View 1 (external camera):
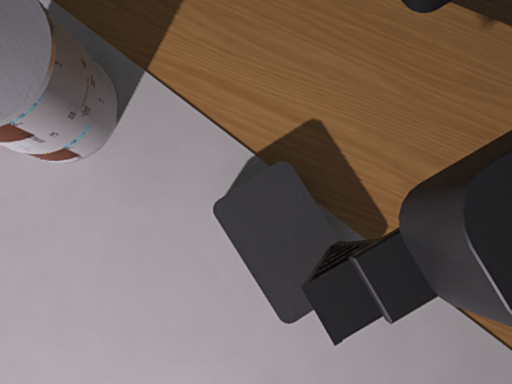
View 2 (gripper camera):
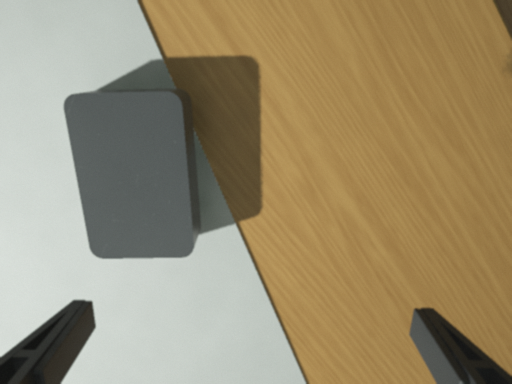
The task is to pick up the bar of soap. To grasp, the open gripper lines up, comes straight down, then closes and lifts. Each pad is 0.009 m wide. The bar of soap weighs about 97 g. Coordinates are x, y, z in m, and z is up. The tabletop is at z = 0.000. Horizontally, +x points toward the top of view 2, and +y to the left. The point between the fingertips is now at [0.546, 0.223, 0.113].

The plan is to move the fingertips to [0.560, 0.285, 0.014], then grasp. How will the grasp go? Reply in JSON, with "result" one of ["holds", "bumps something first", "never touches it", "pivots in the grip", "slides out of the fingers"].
{"result": "holds"}

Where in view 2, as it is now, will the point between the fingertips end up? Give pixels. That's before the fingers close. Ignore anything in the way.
[138, 175]

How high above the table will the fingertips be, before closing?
0.014 m

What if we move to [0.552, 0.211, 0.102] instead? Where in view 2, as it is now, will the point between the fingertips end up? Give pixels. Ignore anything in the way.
[292, 278]

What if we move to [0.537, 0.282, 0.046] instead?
[130, 240]
